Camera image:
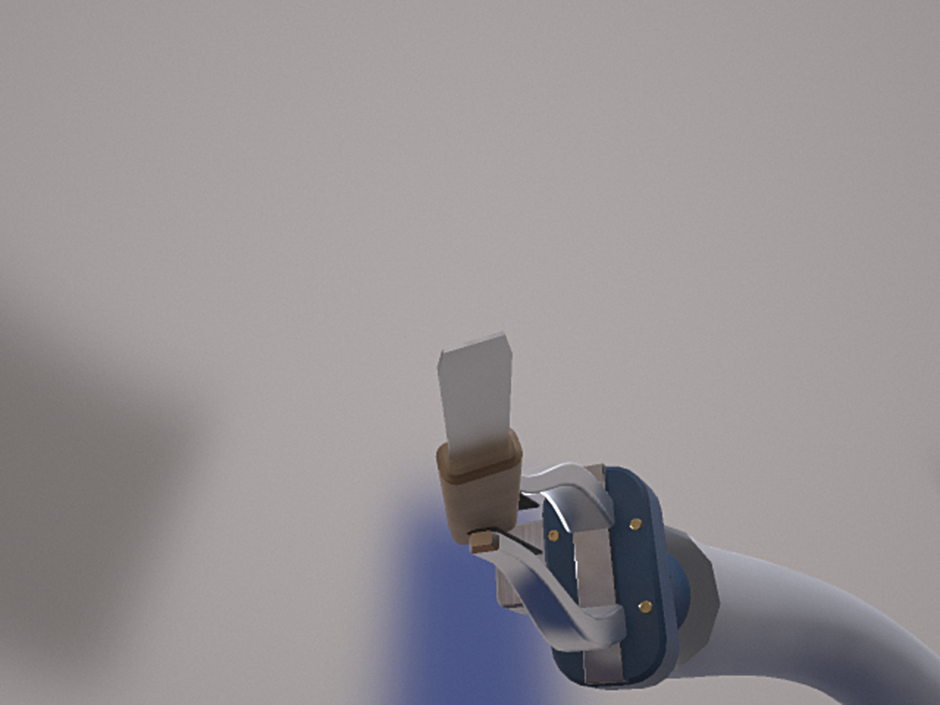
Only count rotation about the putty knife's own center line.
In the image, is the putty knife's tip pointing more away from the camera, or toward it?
toward
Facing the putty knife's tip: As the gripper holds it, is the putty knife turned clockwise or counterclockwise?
counterclockwise
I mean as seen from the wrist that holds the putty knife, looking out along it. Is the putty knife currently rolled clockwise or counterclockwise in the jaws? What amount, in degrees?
clockwise, 17 deg
